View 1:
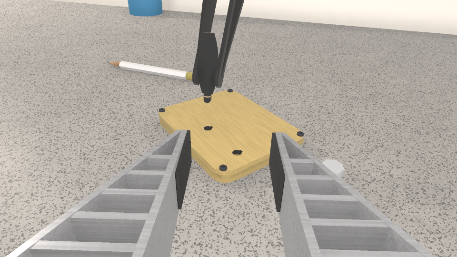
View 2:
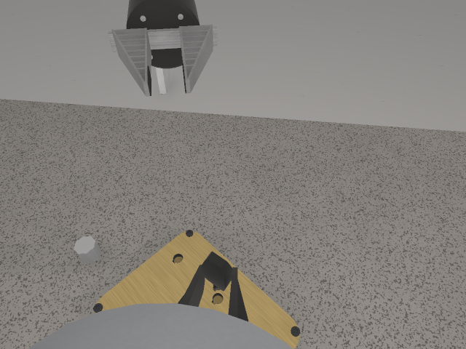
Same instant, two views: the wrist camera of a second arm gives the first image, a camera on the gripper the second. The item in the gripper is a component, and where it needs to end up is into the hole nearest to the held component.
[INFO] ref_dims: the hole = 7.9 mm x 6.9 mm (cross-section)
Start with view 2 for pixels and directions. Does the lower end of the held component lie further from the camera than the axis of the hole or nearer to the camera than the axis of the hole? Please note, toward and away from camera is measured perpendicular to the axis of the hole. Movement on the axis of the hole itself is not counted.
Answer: nearer

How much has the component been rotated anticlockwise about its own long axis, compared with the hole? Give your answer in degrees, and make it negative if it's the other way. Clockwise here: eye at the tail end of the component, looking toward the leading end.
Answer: 10

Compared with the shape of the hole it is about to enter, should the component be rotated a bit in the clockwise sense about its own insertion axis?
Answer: Yes

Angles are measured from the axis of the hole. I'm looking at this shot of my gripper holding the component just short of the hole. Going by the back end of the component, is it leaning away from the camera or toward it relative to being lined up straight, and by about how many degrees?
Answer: Toward the camera, 10°

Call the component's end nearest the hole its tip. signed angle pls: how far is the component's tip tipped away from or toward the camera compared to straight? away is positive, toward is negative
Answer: +10°

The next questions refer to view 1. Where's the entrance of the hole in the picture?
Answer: [207, 128]

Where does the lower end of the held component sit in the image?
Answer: [207, 101]

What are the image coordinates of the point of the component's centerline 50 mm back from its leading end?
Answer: [208, 40]

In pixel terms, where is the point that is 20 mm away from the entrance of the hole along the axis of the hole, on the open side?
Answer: [207, 108]

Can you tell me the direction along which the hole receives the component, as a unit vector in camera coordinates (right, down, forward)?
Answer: [-0.02, 0.84, 0.53]

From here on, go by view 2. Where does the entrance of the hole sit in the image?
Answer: [217, 298]

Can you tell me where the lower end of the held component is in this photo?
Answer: [218, 285]

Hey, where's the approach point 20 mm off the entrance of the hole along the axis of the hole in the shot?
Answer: [217, 286]

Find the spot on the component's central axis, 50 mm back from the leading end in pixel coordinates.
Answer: [216, 263]

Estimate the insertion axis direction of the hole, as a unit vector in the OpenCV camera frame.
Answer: [-0.01, 0.68, 0.73]

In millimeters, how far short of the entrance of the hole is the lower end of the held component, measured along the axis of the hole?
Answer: 25.3 mm

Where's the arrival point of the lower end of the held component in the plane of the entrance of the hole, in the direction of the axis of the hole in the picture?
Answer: [218, 300]

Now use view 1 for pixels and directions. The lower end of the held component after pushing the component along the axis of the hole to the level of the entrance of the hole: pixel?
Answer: [207, 127]
